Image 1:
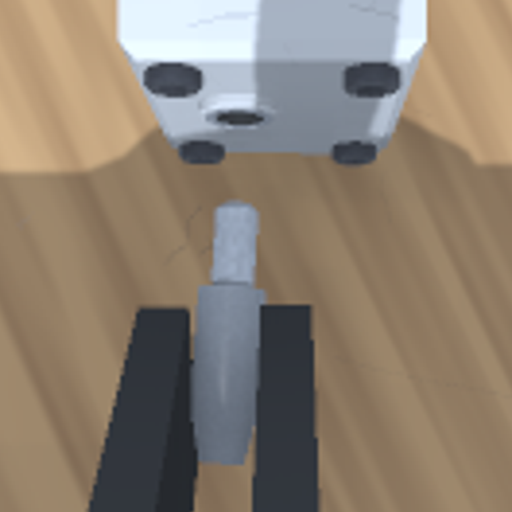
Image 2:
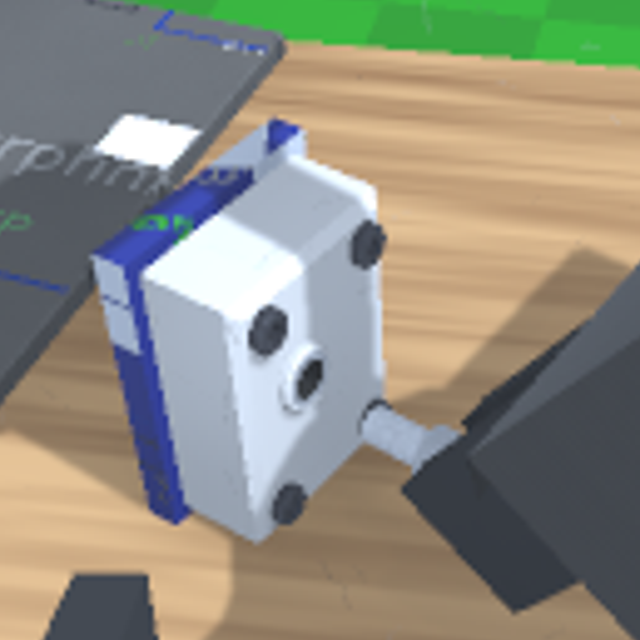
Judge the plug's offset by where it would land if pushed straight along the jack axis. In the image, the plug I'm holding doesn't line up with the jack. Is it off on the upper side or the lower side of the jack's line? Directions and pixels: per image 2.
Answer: lower

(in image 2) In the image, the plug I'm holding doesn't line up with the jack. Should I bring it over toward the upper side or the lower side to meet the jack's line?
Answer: upper

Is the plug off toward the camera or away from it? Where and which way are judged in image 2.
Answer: away
